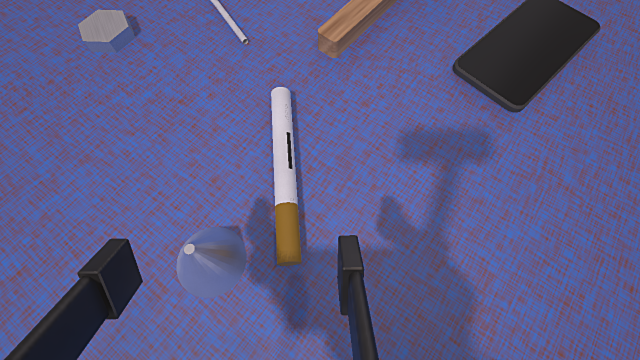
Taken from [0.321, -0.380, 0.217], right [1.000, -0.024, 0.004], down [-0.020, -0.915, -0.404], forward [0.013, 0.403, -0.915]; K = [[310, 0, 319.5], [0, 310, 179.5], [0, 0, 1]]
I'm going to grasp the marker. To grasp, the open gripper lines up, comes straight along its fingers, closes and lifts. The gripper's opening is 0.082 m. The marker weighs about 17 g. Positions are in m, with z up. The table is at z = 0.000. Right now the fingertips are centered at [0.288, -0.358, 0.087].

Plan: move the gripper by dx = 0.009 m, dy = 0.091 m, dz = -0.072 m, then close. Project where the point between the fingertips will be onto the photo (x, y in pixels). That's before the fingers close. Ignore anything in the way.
[283, 150]

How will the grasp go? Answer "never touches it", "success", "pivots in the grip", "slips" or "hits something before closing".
success
